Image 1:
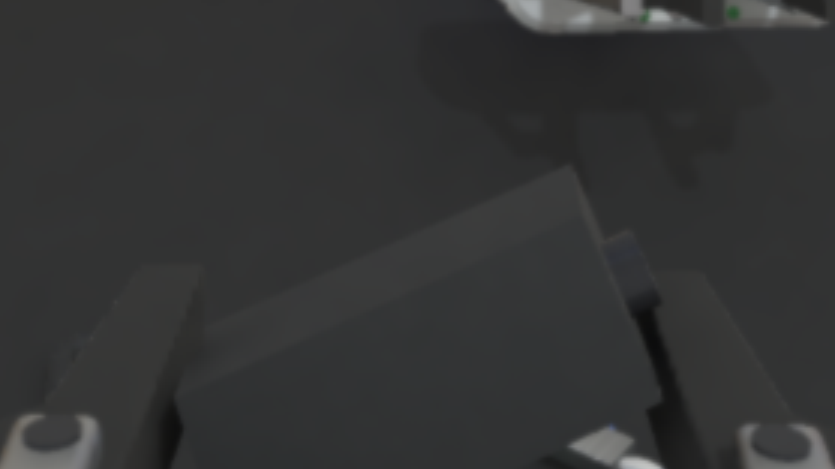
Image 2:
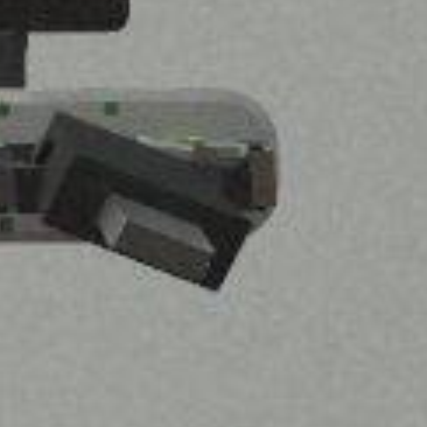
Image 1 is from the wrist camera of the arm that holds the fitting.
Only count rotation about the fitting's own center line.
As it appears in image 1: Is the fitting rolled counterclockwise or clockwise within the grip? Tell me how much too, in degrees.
23.3° counterclockwise

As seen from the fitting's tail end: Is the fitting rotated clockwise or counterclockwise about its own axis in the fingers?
Counterclockwise

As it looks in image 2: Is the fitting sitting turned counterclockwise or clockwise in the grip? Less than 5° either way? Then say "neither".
Clockwise

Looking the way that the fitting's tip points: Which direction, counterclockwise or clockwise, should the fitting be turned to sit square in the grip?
Clockwise
